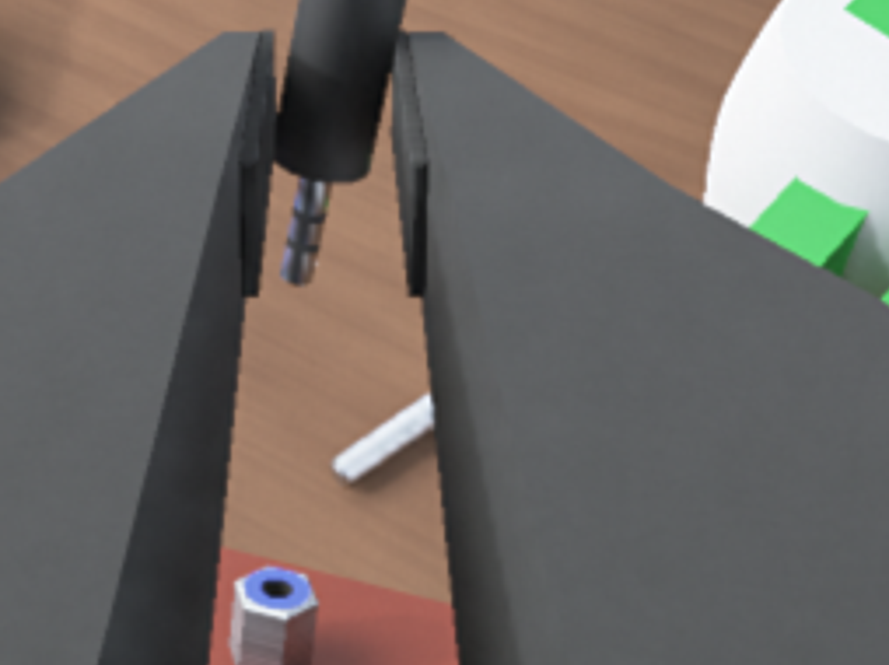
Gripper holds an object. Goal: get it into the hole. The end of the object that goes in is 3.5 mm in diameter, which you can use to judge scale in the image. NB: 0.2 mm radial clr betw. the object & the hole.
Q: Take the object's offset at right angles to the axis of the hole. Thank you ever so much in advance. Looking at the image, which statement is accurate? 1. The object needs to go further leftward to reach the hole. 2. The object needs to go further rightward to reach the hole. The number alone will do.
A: 2

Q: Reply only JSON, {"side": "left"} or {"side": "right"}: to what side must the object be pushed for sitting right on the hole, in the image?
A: {"side": "right"}

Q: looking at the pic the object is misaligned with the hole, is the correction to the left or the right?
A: to the right

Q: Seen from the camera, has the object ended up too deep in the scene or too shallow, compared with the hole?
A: Too shallow

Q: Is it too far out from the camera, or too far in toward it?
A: Too far in toward the camera, 2 mm.

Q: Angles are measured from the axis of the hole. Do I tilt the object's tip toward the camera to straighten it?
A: Yes.

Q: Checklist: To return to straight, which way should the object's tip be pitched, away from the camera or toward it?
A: The tip should be pitched 5° toward the camera.

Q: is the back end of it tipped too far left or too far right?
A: right
